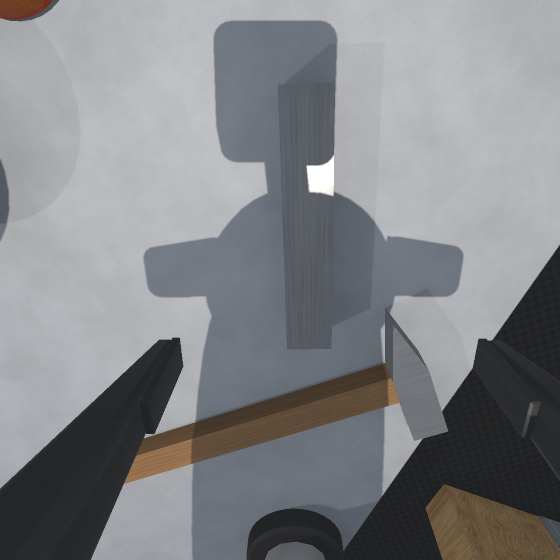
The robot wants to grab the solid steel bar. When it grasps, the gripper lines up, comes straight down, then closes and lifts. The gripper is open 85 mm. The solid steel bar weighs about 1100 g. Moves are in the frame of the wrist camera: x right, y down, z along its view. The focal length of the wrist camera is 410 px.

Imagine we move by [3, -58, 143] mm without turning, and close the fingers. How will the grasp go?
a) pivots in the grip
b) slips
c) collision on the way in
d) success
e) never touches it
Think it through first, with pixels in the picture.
Open fingertips: [240, 223] and [373, 222]
Their height above the table: 12 mm
Way in: clear.
The fingers overlap it by 17 mm from their tips.
Width at the pads: 30 mm
Once gripped, the pads press on it head-on.
Weight: about 1100 g
Center of mass: [307, 226], 2 mm horizontally from the middle of where it's gripped
The pads can hold that.
Answer: d

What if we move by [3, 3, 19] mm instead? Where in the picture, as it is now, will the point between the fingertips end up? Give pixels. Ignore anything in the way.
[330, 349]

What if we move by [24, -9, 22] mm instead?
[388, 314]

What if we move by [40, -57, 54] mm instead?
[407, 194]

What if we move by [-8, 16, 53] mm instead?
[293, 369]

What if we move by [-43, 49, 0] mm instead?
[180, 521]

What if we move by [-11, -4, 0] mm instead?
[288, 339]

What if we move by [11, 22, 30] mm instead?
[347, 399]

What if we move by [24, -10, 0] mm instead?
[410, 319]
